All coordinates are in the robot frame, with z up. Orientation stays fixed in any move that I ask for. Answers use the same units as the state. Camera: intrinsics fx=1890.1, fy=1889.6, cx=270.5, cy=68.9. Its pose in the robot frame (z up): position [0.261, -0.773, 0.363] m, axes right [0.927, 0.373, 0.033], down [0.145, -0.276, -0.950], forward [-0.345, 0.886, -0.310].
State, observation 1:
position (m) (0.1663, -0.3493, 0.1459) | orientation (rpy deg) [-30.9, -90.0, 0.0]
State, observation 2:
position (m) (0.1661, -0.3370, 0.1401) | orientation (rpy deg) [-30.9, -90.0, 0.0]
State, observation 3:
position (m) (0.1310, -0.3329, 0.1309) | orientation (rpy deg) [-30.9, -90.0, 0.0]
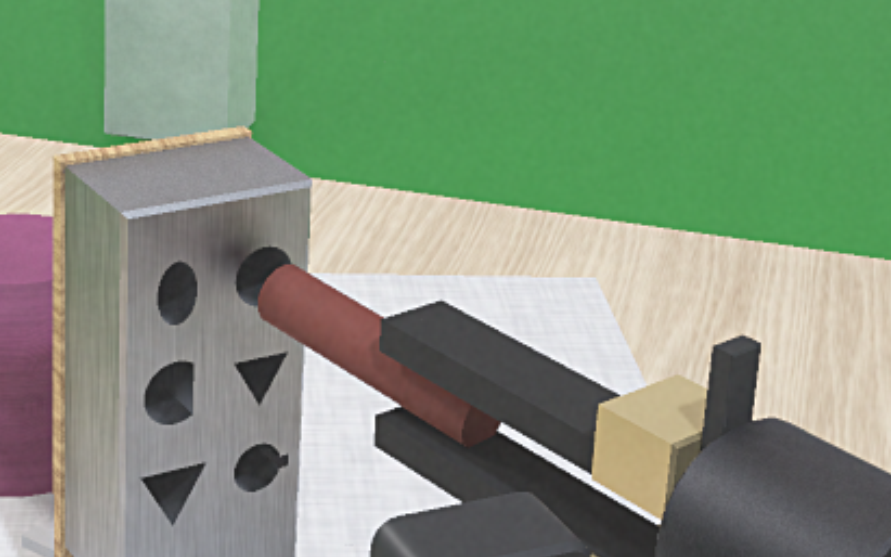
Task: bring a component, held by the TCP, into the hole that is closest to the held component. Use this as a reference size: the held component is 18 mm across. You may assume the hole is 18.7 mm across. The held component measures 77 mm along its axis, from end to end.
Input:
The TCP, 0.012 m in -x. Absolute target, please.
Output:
(0.1190, -0.3329, 0.1309)
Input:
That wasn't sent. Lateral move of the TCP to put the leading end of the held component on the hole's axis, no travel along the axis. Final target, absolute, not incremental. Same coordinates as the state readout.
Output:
(0.1322, -0.3314, 0.1302)
